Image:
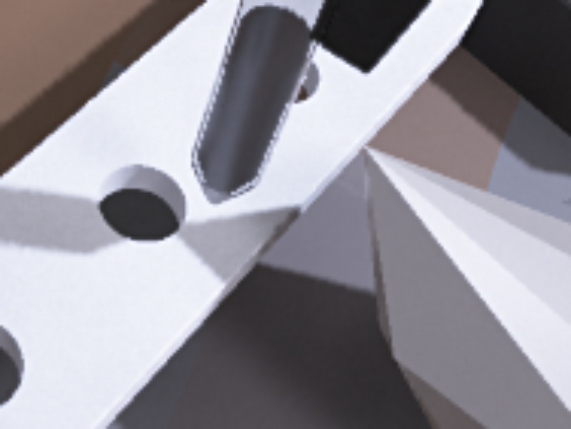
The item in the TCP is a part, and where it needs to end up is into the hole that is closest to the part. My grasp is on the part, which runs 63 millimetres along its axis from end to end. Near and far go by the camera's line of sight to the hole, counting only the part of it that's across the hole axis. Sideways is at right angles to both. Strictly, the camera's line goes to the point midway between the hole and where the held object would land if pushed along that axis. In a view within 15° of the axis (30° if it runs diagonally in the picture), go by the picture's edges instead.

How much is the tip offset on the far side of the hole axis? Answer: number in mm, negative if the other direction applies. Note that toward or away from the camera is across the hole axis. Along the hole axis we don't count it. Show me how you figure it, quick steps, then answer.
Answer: Tip at (214, 197), hole at (142, 202)
Gap along the axis ≈ 11.8 mm
Pushed straight in, it lands at (198, 240)
Its miss has a component of 16.8 px nearer to the camera
Scale that way ≈ 5.88 px/mm
Offset = 16.8 / 5.88 = 2.9 mm
Answer: -2.9
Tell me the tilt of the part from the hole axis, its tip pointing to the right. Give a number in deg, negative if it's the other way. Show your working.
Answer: Tip at (214, 197)
30 mm back along its center line: (265, 59)
If it were straight, that would be at (265, 59)
The difference has a component of 0.0 px to the right
At about 9.11 px/mm, that's 0.0 / 9.11 = 0.0 mm
Its tail end leans asin(0.0 / 30) = 0° that way
Answer: 0
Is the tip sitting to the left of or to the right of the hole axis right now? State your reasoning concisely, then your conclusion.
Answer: Tip at (214, 197), hole at (142, 202)
Gap along the axis ≈ 11.8 mm
Pushed straight in, it lands at (198, 240)
Its miss has a component of 65.1 px to the right
Scale that way ≈ 7.08 px/mm
Offset = 65.1 / 7.08 = 9.2 mm
Answer: Right
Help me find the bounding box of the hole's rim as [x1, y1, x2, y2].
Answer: [97, 165, 187, 242]
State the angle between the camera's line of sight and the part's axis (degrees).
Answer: 34 degrees
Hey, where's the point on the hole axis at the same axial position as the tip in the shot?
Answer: (154, 158)
